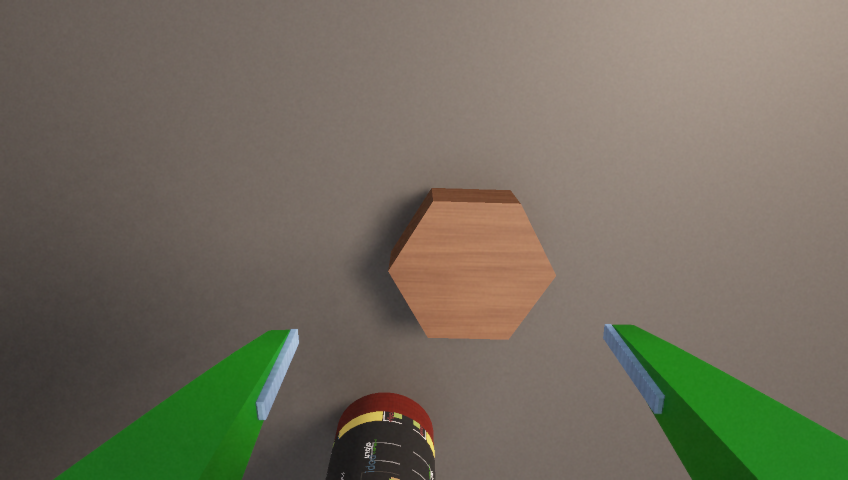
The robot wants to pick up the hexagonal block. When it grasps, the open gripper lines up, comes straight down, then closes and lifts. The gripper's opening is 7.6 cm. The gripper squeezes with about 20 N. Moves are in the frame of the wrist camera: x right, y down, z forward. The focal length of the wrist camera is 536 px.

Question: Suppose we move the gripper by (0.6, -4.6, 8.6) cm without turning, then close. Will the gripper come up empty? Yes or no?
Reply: Yes
